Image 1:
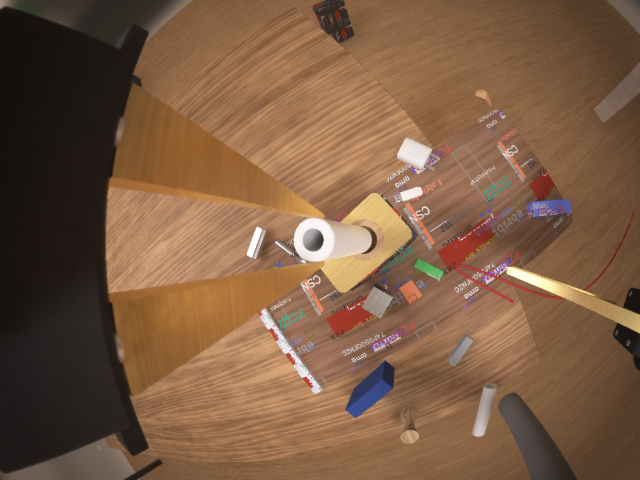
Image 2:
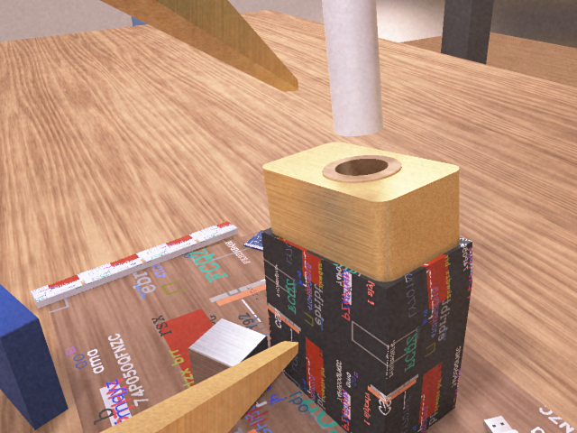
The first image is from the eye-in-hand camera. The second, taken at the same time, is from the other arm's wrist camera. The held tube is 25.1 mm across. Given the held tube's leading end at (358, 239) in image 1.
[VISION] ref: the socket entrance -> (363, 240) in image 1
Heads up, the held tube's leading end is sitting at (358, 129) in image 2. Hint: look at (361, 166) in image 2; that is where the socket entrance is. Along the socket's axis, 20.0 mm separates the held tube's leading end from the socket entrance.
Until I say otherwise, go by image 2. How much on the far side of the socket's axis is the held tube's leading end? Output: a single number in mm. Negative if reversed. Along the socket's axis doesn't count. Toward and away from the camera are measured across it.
0.0

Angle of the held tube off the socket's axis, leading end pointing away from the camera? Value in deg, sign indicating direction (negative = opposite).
0
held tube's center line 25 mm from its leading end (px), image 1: (351, 239)
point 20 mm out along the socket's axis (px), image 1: (358, 240)
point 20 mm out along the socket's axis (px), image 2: (358, 129)
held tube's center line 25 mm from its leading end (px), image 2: (354, 80)
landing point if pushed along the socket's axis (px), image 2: (361, 166)
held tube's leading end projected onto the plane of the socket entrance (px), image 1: (363, 239)
